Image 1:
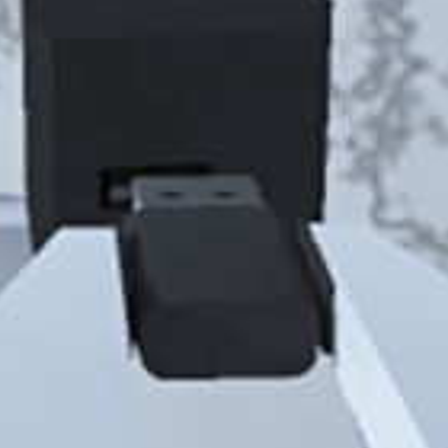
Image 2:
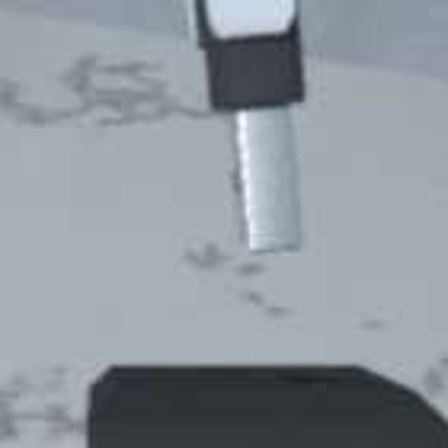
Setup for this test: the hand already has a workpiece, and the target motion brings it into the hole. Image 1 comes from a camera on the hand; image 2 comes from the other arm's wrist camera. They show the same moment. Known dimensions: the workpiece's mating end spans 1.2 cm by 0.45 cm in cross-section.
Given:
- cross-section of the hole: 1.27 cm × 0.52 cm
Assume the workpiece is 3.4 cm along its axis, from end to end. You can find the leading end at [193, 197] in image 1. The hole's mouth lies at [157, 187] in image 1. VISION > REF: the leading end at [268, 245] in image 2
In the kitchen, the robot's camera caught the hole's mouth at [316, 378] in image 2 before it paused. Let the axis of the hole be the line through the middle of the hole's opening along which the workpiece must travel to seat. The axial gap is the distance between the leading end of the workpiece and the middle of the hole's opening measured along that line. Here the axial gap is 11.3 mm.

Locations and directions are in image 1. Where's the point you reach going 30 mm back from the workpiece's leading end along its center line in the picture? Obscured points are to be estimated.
[224, 318]

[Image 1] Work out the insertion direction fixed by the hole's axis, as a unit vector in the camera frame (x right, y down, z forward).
[-0.10, -0.30, 0.95]

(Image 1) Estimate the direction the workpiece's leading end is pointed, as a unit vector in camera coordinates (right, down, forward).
[-0.03, -0.21, 0.98]

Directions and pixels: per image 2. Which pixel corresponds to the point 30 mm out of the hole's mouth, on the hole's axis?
[314, 28]

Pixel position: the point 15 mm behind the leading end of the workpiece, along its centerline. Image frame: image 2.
[253, 73]

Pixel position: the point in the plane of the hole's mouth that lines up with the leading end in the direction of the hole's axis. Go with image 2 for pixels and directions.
[269, 376]

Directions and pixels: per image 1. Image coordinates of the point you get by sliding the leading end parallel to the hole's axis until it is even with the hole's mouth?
[176, 153]

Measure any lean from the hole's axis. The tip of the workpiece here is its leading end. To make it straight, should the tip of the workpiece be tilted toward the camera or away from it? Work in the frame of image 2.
The tip should be tilted 5° toward the camera.

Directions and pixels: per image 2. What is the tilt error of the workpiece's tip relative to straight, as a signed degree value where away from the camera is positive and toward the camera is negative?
+5°

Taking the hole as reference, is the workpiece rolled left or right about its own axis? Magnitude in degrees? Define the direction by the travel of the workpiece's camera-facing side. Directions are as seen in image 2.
0 degrees

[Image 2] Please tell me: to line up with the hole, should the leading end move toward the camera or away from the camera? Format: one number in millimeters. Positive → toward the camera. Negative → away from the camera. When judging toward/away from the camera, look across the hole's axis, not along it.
2

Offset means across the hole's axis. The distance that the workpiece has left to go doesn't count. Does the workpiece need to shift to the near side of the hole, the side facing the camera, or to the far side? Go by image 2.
near

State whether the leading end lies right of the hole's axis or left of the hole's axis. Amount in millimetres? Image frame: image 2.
left, 4 mm

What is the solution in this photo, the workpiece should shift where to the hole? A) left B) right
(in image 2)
B

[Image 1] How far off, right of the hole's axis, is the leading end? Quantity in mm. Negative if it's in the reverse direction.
3

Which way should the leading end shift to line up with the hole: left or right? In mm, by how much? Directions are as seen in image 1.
left, 3 mm
